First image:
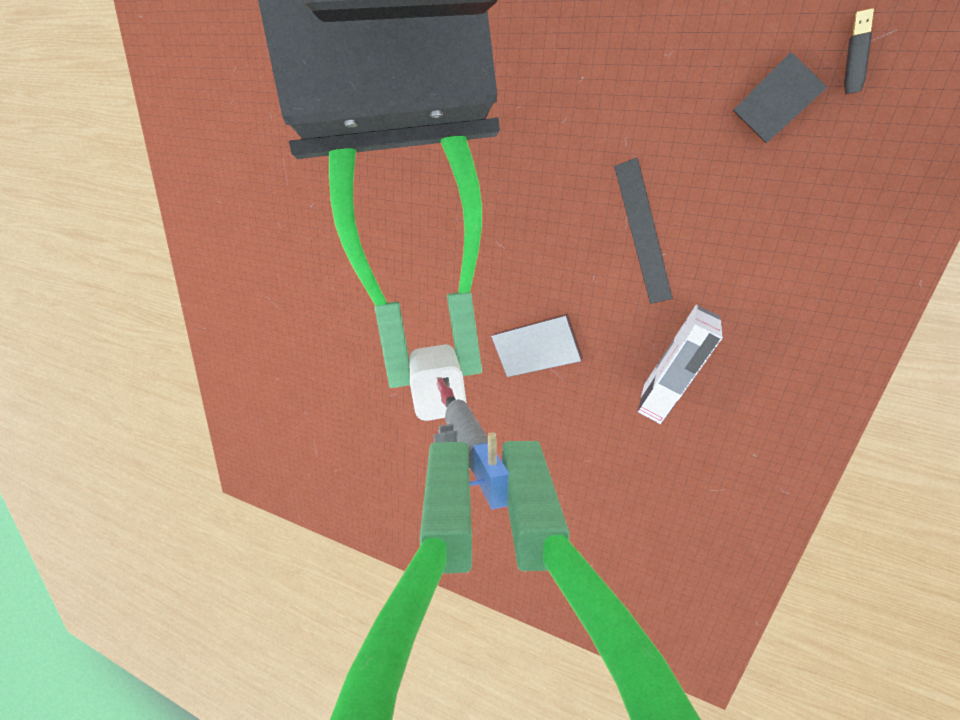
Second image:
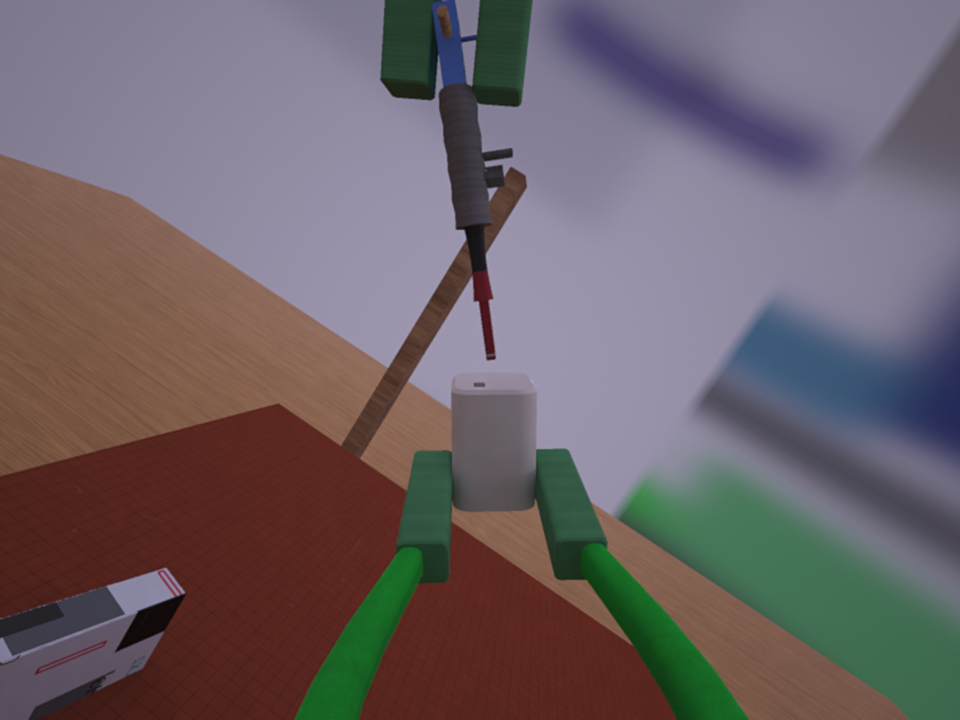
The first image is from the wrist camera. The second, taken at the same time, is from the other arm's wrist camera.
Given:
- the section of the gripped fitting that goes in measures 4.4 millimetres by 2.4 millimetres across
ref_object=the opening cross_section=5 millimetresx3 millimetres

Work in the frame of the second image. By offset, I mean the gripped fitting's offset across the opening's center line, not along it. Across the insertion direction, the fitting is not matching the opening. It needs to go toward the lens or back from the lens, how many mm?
Back from the lens, 3.9 mm.

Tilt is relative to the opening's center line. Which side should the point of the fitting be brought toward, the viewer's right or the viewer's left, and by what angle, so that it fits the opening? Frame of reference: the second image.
The viewer's left, 7°

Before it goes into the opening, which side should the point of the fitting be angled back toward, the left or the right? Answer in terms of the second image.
It should be angled back toward the left.

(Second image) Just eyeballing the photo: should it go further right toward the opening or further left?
It should go further left.
